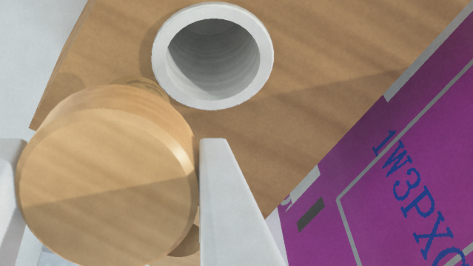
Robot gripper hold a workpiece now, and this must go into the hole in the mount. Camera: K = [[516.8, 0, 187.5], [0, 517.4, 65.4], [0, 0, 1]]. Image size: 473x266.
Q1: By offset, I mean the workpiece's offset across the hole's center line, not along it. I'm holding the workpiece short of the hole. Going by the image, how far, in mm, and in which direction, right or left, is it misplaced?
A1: 13.7 mm, left
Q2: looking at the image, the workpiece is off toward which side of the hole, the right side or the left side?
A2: the left side
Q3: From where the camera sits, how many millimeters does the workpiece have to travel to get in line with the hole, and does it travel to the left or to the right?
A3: 13.7 mm, to the right
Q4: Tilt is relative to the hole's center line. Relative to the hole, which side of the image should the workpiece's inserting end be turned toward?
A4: Left
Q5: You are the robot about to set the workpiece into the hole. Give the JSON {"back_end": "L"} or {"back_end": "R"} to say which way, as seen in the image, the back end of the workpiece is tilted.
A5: {"back_end": "L"}
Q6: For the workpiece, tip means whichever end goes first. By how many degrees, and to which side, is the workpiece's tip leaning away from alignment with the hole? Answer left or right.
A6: 2 degrees, right
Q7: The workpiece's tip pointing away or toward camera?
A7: away
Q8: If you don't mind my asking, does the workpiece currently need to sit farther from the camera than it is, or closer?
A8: closer
